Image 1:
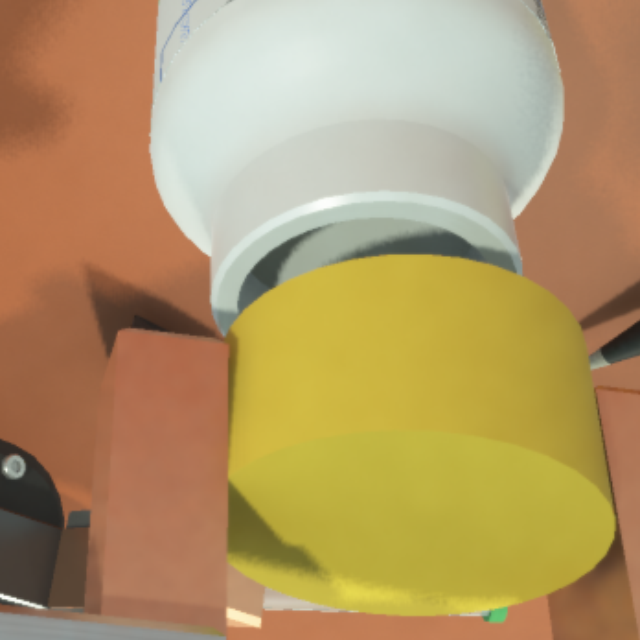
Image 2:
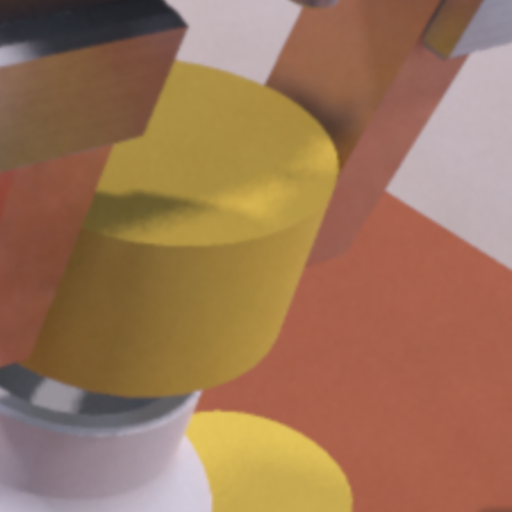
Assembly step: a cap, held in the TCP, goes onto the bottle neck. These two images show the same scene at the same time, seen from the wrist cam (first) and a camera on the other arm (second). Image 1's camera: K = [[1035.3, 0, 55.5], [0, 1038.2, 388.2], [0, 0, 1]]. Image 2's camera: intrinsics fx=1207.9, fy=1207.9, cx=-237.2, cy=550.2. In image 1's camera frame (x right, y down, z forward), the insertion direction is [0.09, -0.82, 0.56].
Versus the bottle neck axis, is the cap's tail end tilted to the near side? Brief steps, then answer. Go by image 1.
Leading end at [393, 370]
20 mm back along its center line: [398, 524]
If it were straight, that would be at [410, 526]
The difference has a component of 2.3 px to the near side
At about 4.35 px/mm, that's 2.3 / 4.35 = 0.5 mm
Its tail end leans asin(0.5 / 20) = 1° that way, so its leading end points to the far side
So: Yes
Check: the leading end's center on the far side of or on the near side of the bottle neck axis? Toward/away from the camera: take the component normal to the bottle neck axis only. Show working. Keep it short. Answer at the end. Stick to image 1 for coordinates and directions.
Image 1: leading end at [393, 370], bottle neck at [361, 303]
Image 2: leading end at [117, 293], bottle neck at [71, 342]
Let g be the gap along the axis, d the offset away from image 1's camera, and s the offset to the right in image 1
s ≈ 2.8 mm
In image 1 it looks 8.1 mm out along the axis: 0.78 g + 0.62 d - 0.01 s = 8.1
In image 2 it looks 4.0 mm across the axis (right is positive): 0.95 d + 0.31 s = 4.0
Solving: g = 7.8 mm, d = 3.3 mm
So: Far side
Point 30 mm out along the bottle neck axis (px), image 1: [382, 532]
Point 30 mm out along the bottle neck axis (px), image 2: [129, 133]
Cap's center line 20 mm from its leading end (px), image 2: [152, 153]
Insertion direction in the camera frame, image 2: [-0.03, 0.67, 0.74]
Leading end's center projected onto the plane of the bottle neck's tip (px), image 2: [102, 342]
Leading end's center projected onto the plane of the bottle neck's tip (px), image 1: [387, 317]
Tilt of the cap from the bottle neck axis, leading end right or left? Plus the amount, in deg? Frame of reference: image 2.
Right, 2°
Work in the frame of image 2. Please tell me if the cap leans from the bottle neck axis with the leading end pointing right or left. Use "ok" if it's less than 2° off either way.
Right
